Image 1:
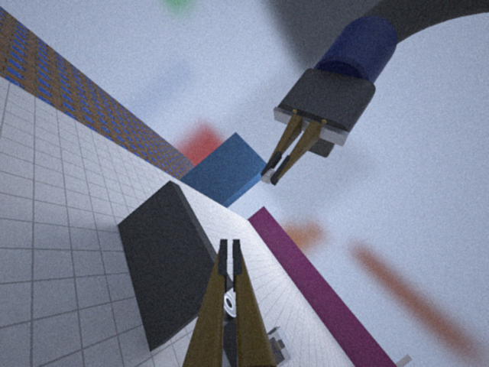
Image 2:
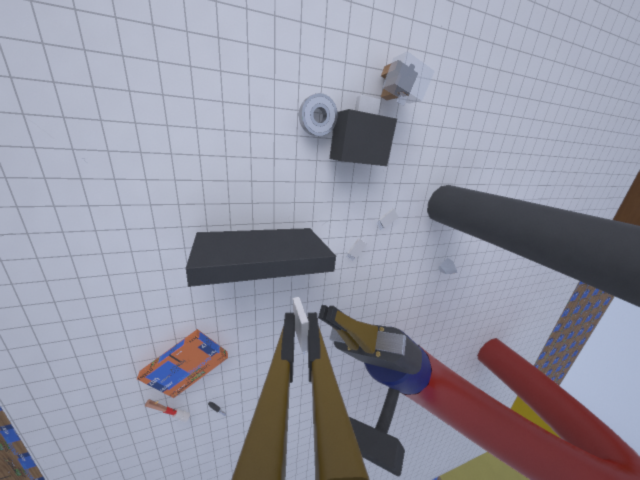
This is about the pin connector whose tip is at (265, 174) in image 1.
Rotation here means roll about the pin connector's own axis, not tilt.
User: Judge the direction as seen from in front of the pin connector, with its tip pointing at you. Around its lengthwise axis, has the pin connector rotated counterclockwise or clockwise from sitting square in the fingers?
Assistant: clockwise
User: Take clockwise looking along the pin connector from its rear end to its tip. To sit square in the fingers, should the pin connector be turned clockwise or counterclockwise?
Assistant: clockwise
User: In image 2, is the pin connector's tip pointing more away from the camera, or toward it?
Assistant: away
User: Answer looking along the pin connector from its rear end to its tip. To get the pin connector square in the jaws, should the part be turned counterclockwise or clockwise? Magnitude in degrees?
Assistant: clockwise, 17 deg
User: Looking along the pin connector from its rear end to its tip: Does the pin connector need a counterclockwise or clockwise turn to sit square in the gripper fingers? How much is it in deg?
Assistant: clockwise, 17 deg
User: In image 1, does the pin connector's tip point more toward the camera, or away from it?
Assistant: toward
